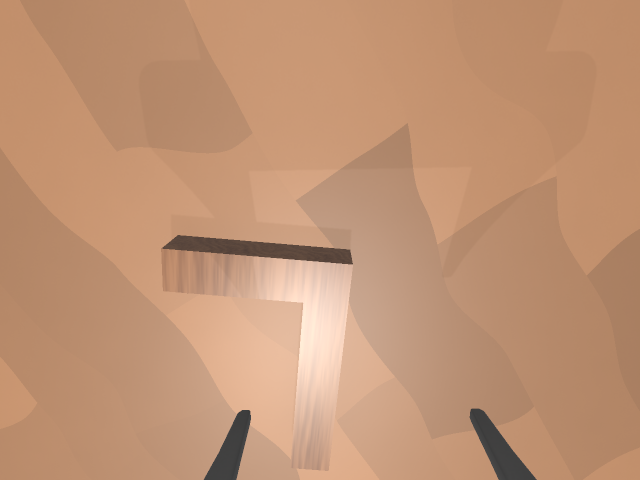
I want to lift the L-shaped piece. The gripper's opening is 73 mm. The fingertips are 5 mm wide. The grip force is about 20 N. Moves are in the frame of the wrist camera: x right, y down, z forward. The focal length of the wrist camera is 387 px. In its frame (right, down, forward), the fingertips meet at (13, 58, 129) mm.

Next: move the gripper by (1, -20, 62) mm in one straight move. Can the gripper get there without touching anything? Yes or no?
No
